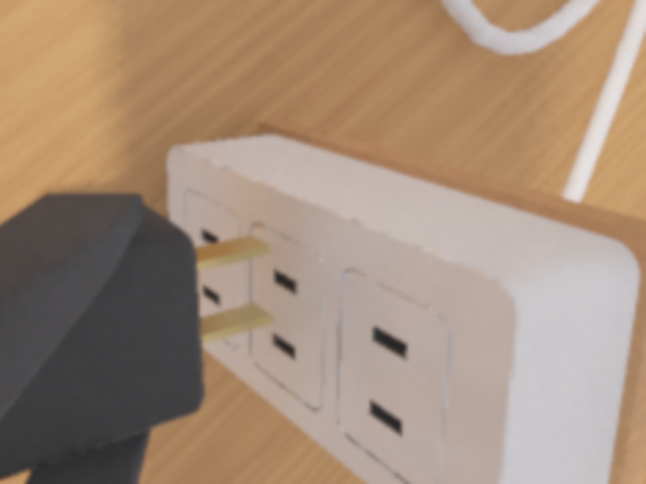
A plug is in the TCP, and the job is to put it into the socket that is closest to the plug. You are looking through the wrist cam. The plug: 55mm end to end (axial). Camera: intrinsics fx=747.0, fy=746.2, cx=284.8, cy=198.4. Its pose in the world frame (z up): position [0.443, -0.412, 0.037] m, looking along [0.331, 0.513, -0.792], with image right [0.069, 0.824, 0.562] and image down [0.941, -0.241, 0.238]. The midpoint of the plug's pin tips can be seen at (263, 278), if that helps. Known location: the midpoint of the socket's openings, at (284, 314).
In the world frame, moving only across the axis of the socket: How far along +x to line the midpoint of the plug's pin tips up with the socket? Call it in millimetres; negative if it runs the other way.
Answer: 8.9

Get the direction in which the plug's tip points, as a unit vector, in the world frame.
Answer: [0.06, 1.00, 0.04]

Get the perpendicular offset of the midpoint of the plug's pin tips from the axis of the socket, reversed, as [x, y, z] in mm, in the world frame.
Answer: [8.9, -0.9, -1.9]

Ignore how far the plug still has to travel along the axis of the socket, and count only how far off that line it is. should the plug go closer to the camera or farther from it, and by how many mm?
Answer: farther from the camera, 5.8 mm

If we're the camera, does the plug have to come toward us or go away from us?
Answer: away from us

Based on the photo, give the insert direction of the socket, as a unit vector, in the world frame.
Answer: [0.10, 1.00, 0.00]

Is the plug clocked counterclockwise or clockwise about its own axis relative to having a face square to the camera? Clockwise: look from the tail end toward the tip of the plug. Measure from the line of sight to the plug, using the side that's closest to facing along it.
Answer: Clockwise
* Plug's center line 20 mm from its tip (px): (154, 307)
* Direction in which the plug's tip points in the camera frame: [0.85, -0.17, 0.50]
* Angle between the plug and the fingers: 59 deg
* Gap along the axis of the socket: 5.7 mm
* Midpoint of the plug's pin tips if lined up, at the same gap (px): (257, 322)
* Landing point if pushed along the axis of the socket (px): (291, 271)
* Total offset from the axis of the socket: 9.1 mm
